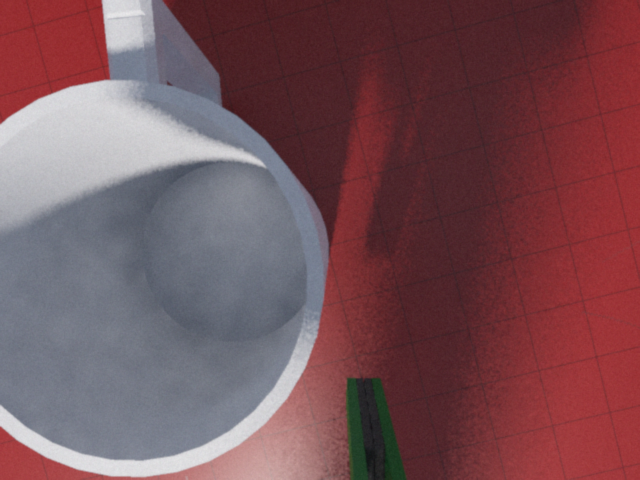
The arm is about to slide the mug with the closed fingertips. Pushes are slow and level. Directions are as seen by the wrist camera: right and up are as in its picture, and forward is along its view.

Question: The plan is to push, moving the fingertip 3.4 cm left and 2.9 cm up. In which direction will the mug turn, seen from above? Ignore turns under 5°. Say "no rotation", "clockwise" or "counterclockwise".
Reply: no rotation
